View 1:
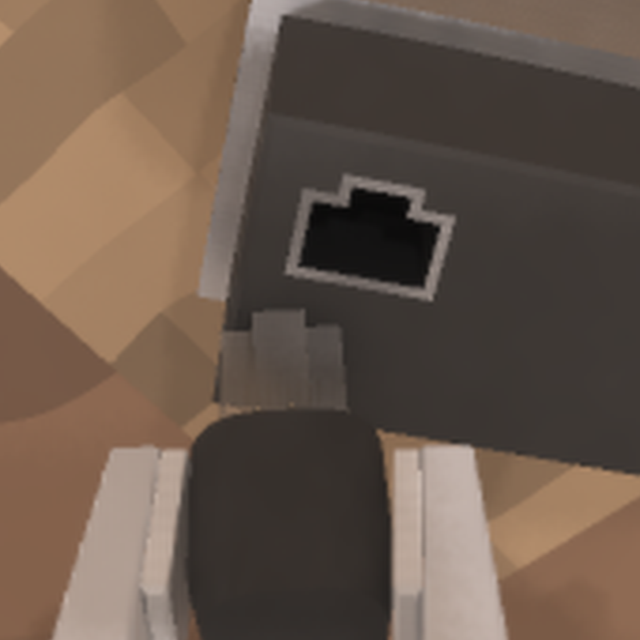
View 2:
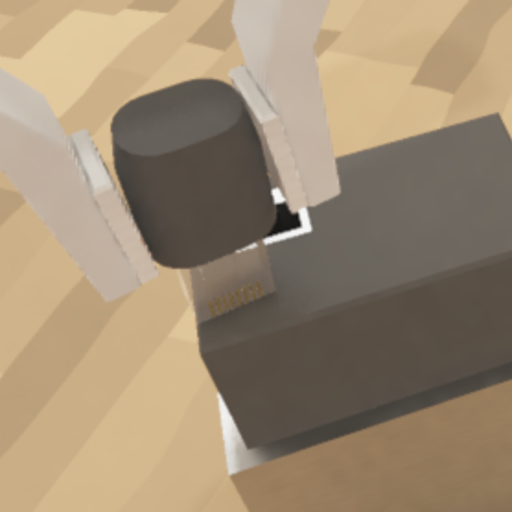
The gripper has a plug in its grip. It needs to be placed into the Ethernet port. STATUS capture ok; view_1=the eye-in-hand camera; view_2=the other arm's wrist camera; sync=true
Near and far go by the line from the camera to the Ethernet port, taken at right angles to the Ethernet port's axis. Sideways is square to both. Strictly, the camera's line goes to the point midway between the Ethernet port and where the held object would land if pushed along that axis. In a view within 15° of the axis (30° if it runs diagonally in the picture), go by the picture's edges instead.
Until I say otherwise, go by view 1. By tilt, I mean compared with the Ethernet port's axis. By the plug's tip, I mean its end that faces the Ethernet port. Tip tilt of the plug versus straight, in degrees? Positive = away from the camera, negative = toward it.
-5.8°
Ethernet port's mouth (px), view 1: (369, 245)

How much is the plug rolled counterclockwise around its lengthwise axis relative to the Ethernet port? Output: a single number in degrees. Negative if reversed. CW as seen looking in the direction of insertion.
+12.7

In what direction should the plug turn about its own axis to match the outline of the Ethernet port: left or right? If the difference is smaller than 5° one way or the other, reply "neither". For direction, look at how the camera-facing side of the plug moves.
Right
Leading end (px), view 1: (281, 353)
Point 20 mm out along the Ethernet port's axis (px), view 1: (369, 364)
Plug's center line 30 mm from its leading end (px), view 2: (187, 148)

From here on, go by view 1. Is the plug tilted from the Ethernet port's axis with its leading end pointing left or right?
Left

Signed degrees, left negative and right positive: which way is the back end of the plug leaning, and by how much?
+4.3°
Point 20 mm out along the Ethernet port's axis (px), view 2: (224, 128)
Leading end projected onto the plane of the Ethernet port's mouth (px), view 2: (232, 295)
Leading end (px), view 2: (230, 292)
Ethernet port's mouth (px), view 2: (261, 223)
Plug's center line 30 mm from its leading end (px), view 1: (292, 582)

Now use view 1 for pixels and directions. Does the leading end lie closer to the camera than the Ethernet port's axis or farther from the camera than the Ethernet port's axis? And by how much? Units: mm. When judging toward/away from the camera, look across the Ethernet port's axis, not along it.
Farther, 12.0 mm

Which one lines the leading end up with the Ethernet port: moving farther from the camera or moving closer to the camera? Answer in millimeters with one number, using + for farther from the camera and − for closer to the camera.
-12.0
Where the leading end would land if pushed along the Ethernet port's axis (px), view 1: (281, 348)

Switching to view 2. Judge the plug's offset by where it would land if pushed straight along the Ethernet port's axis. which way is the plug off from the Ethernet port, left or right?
left

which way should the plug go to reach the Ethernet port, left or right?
right
